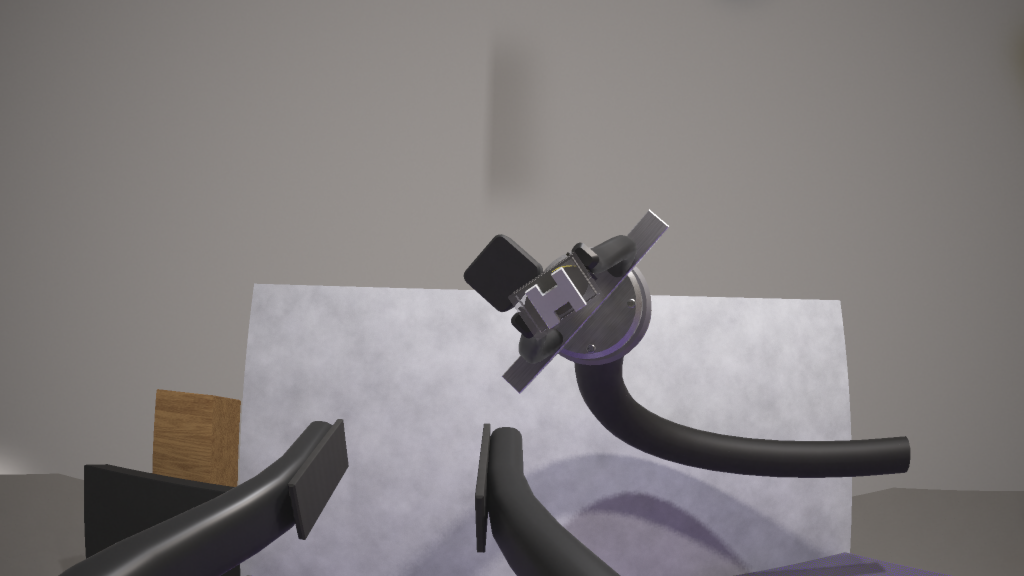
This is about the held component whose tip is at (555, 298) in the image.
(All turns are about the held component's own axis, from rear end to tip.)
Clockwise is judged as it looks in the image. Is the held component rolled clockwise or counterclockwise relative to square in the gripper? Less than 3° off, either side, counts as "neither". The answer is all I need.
Clockwise
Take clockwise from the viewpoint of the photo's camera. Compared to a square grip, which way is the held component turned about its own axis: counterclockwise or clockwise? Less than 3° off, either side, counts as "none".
Clockwise
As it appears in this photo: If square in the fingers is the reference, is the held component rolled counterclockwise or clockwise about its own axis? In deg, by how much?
Clockwise, 15°
